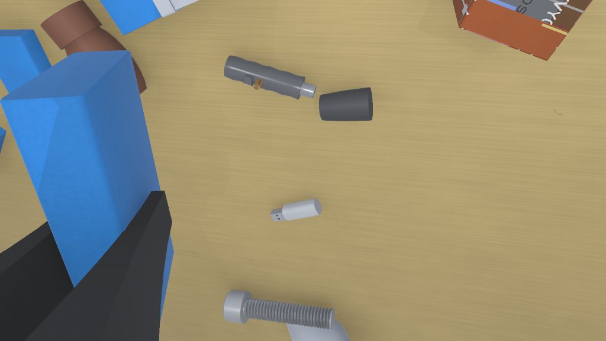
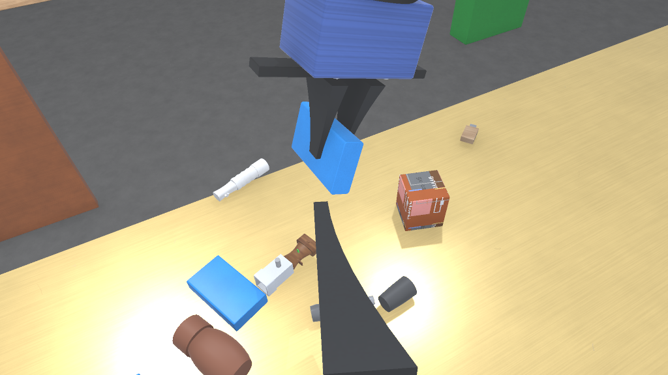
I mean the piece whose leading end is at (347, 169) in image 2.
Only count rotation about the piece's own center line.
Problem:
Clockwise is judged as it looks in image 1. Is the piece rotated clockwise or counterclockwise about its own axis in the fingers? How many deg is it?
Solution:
5° counterclockwise
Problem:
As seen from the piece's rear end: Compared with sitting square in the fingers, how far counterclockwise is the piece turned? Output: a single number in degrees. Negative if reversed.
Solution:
5
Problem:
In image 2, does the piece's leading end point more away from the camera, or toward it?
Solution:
Toward
